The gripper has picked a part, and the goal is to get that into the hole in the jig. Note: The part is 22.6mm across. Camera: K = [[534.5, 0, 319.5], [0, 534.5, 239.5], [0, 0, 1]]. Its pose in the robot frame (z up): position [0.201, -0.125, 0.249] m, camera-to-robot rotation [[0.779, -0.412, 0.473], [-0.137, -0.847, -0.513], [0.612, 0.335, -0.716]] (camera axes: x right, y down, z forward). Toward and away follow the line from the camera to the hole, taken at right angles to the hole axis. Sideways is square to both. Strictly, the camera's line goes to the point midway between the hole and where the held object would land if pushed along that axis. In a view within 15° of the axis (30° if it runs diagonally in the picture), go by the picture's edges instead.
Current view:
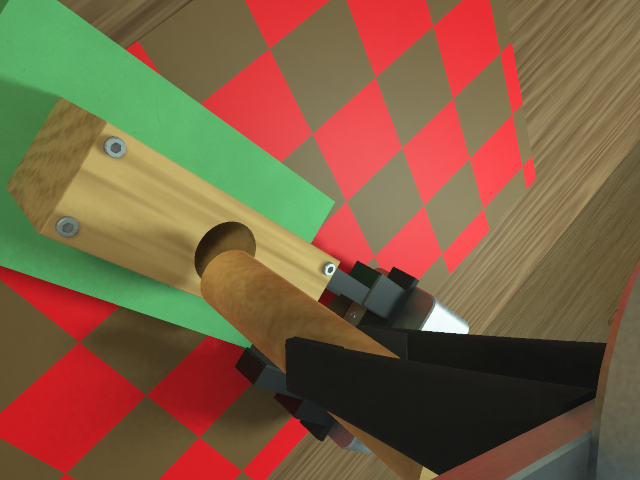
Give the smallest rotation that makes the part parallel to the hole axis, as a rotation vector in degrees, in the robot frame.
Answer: [0, 0, 0]
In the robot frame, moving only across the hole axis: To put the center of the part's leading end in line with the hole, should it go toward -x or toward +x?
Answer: +x
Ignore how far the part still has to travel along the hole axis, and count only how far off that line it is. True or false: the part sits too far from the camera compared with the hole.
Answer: False
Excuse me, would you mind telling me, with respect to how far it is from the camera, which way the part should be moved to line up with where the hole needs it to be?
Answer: Farther from the camera
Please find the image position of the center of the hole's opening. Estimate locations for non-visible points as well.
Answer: (226, 254)
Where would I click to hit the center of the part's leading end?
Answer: (229, 279)
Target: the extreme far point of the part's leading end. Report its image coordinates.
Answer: (248, 293)
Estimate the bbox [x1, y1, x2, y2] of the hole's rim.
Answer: [194, 221, 255, 286]
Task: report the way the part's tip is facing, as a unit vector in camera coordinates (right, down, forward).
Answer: [-0.62, -0.34, 0.71]
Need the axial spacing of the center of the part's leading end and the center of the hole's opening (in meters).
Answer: 0.013 m
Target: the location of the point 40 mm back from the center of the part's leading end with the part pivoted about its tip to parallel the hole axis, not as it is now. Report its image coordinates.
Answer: (293, 330)
